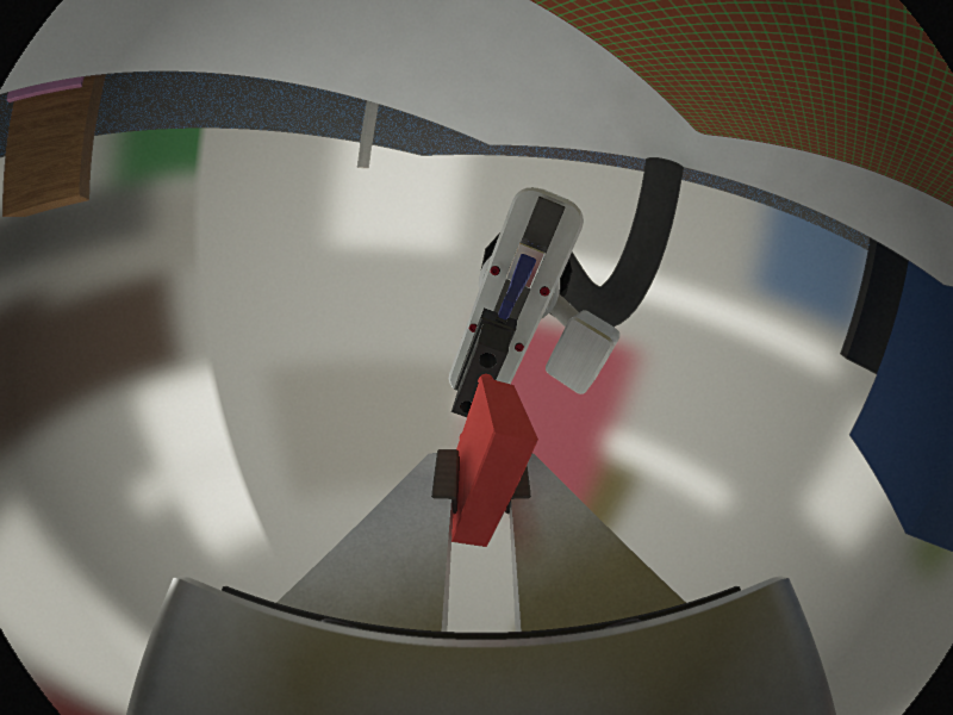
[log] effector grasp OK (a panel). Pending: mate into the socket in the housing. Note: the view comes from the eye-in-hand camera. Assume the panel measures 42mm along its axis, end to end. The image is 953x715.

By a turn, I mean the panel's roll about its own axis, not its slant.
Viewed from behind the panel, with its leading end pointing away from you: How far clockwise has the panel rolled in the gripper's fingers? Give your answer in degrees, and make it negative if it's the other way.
17.7
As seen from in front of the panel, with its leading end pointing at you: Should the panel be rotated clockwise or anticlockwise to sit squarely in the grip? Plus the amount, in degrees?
17.7 degrees clockwise
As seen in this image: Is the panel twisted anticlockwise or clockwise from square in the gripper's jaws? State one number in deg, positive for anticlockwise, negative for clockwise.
-17.7
